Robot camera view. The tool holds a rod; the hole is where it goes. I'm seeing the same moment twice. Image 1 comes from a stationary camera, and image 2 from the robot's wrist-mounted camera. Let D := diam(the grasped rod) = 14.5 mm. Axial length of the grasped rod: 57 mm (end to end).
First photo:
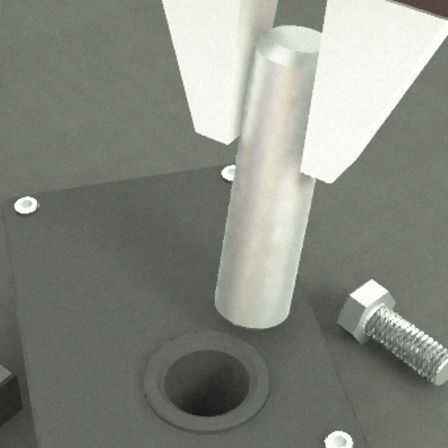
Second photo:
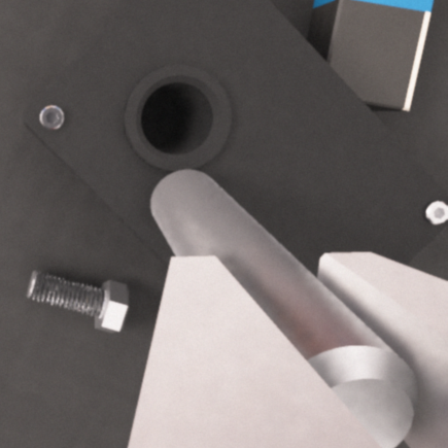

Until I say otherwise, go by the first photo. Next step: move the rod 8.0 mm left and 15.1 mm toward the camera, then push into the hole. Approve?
No. Tilt the rod's tail end 7.0° left and 9.7° toward the camera, pivoting on its tip. Then make that move, and slide it straight in.

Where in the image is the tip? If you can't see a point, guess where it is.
(250,312)

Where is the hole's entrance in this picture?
(207,377)

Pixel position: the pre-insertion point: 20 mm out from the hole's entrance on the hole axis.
(206,302)

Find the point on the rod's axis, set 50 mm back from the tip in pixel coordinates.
(292,78)

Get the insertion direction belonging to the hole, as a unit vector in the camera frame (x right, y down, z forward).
[-0.02, 0.74, 0.68]

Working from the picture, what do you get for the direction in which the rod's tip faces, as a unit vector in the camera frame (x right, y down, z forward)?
[-0.14, 0.83, 0.54]

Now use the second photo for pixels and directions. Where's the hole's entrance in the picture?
(179,118)

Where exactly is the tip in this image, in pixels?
(182,198)

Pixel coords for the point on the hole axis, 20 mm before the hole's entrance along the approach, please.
(216,119)

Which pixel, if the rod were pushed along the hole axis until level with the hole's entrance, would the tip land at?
(180,197)

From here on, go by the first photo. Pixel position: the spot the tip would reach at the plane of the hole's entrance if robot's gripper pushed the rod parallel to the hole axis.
(250,317)

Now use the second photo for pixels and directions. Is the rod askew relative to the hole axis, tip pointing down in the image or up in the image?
up

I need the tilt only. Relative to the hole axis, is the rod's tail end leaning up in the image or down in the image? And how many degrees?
down, 11.8°
